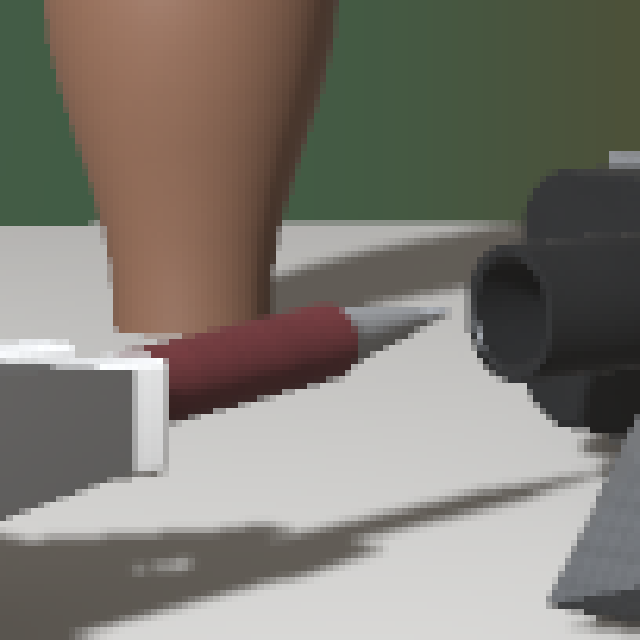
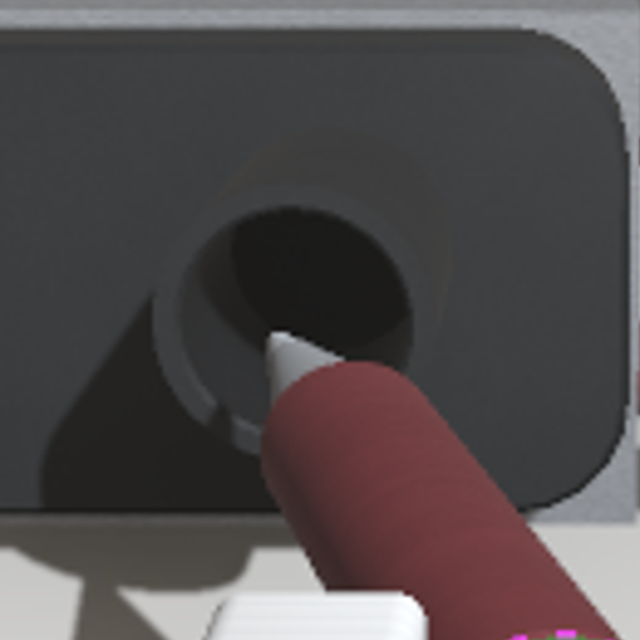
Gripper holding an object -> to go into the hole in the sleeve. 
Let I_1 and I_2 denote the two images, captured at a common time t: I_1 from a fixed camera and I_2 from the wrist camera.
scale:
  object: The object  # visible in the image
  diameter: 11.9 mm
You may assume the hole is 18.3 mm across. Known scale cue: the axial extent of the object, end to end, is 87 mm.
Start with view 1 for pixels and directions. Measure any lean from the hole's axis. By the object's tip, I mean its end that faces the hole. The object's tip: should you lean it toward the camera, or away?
toward
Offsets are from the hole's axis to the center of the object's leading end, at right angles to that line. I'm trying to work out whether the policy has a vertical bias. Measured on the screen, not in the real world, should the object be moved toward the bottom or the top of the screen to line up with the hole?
Bottom
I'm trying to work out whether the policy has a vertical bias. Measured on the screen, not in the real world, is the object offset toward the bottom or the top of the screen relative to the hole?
Top
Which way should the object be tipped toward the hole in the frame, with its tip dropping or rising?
dropping
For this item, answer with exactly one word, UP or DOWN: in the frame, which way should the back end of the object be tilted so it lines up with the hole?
UP
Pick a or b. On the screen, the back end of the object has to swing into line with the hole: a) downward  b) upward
b
